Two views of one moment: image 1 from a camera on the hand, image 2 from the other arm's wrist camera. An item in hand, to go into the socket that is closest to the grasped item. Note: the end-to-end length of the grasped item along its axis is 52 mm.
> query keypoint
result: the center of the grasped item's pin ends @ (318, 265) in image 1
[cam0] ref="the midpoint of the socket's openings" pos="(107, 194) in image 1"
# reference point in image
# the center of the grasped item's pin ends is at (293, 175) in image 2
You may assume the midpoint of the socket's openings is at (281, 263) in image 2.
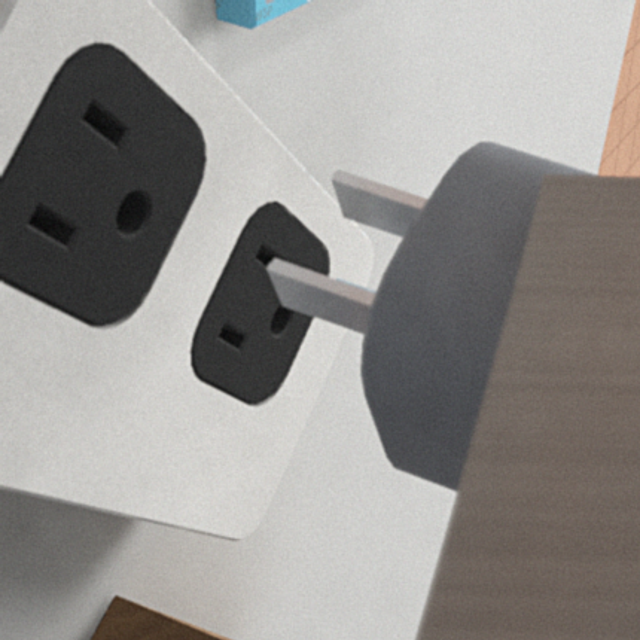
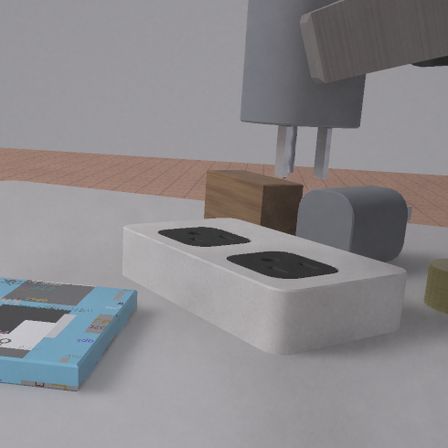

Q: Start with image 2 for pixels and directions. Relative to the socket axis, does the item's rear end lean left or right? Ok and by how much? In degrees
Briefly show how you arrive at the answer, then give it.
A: Tip at (293, 175)
30 mm back along its center line: (302, 72)
If it were straight, that would be at (303, 72)
The difference has a component of 0.4 px left
At about 3.47 px/mm, that's 0.4 / 3.47 = 0.1 mm
Its rear end leans asin(0.1 / 30) = 0° that way
=> 0°
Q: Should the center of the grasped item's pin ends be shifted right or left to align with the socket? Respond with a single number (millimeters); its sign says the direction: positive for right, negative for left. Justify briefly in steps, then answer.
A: Tip at (293, 175), socket at (281, 263)
Gap along the axis ≈ 28.1 mm
Pushed straight in, it lands at (284, 264)
Its miss has a component of 3.0 px right
Scale that way ≈ 3.19 px/mm
Offset = 3.0 / 3.19 = 0.9 mm
=> -0.9
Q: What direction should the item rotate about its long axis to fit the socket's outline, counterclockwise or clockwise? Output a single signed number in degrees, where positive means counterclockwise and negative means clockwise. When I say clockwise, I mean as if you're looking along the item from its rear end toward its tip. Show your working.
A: Across its tip, its midline runs from (271, 175) to (314, 176)
Matched to the socket, that would run from (275, 176) to (310, 175)
So it's rolled about 19° clockwise
=> 19
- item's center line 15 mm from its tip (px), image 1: (442, 308)
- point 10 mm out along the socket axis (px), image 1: (181, 220)
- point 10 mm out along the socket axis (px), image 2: (284, 232)
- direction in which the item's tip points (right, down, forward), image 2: [-0.05, 0.96, 0.26]
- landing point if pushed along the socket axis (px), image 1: (100, 191)
